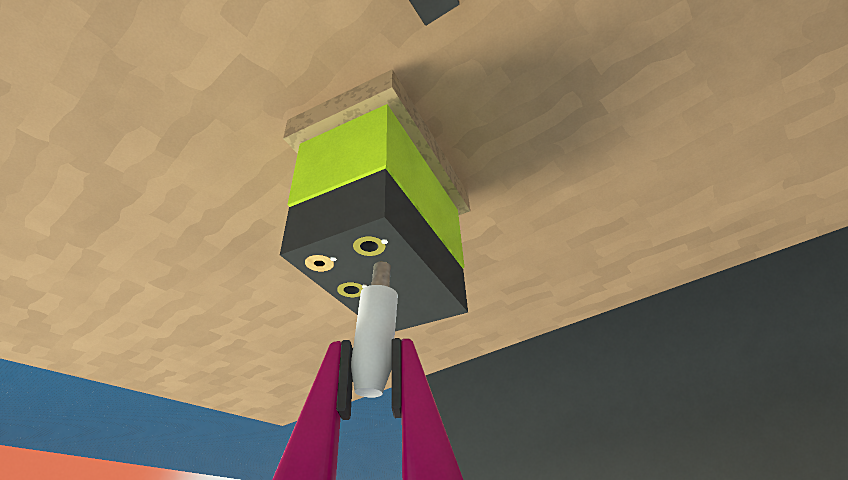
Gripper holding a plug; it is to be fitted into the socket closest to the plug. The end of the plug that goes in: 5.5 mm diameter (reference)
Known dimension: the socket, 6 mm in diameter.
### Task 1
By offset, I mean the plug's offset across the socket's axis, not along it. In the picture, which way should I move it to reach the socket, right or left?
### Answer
left
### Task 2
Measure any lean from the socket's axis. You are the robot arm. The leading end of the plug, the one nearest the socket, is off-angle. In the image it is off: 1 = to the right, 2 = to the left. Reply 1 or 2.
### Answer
1
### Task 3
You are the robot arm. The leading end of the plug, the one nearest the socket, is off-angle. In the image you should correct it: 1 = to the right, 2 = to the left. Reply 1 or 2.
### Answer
2
